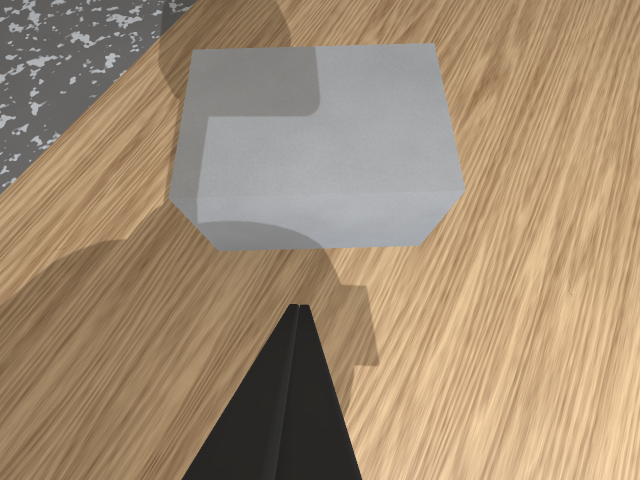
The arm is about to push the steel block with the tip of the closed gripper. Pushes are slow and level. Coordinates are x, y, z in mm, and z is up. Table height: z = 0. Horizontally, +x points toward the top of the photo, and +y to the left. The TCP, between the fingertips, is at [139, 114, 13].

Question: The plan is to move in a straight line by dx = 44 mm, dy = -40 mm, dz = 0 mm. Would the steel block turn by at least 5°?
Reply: Yes

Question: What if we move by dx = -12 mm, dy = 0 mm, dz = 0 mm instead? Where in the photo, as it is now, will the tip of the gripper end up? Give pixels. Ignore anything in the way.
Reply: [298, 346]

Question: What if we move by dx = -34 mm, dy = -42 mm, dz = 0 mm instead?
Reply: [419, 412]
